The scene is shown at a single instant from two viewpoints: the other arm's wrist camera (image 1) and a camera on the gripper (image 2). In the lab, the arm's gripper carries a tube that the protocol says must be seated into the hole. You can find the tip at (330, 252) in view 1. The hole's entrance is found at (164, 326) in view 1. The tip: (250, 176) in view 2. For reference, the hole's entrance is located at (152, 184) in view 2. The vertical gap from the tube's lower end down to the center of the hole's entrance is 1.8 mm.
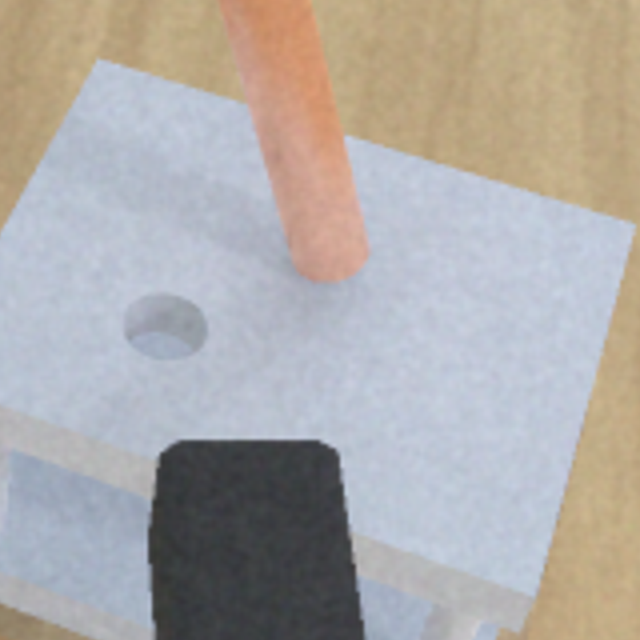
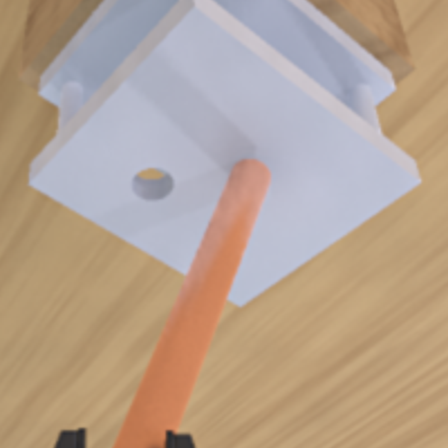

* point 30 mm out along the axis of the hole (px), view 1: (198, 118)
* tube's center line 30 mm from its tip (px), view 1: (277, 48)
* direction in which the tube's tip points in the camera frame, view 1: [0.30, 0.64, 0.71]
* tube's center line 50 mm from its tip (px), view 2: (181, 349)
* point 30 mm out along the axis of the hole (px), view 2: (153, 295)
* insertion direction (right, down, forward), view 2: [0.05, -0.82, 0.58]
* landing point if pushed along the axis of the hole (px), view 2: (250, 170)
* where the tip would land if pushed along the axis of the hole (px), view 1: (327, 263)

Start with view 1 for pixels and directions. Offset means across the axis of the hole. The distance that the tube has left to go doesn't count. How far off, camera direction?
12.9 mm too far from the camera.

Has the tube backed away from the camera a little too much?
Yes

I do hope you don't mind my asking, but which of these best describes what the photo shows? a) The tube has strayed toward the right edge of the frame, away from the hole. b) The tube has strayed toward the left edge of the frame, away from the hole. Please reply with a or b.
a

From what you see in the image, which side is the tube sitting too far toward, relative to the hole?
The right

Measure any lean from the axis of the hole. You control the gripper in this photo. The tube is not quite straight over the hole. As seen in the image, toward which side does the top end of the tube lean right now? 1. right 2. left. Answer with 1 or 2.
2

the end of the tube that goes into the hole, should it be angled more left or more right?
left

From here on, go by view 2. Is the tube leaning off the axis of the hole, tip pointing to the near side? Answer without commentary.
no
